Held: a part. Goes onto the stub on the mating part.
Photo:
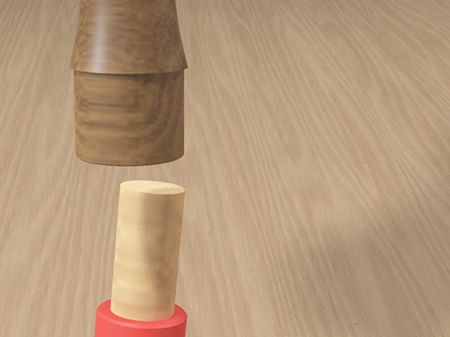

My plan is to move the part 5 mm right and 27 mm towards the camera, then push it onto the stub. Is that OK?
No. That move goes the wrong way. Tilt the part's back end 5 degrees right and 3 degrees away from the camera, pivoting on its leading end. Move the part 5 mm right and 27 mm away from the camera. Then guide it straight on.
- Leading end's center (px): (130, 154)
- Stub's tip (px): (152, 187)
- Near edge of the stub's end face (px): (152, 193)
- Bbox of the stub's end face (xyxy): [120, 180, 185, 194]
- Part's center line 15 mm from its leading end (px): (129, 77)
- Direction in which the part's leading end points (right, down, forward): [-0.01, 0.98, 0.22]
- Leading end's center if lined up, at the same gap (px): (157, 137)
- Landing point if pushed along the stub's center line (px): (125, 212)
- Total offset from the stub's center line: 28 mm
